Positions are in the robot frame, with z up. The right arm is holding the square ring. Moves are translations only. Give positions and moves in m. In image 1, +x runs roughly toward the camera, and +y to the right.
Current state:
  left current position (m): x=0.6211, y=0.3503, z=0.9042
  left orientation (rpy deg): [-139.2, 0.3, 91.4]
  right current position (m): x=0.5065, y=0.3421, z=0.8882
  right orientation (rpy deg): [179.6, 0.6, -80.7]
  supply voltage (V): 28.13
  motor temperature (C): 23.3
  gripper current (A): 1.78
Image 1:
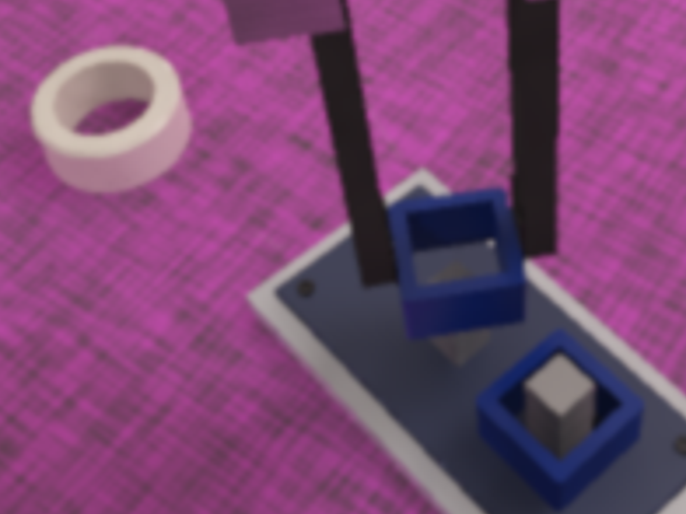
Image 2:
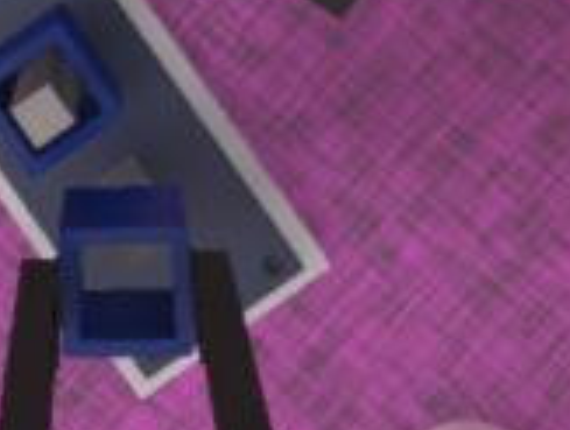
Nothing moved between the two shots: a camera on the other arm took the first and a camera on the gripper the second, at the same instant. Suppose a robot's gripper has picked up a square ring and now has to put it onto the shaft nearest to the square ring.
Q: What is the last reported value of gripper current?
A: 1.78 A

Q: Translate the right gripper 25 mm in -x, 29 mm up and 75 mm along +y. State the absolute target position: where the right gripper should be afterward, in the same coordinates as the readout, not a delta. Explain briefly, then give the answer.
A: Now at x=0.5065, y=0.3421, z=0.8882
Move by x=-0.0250, y=0.0750, z=0.0290
x: 0.5065 - 0.0250 = 0.4815
y: 0.3421 + 0.0750 = 0.4171
z: 0.8882 + 0.0290 = 0.9172
Final answer: x=0.4815, y=0.4171, z=0.9172

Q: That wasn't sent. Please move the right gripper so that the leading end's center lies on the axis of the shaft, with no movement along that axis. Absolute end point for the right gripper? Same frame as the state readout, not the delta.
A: x=0.5070, y=0.3414, z=0.8882
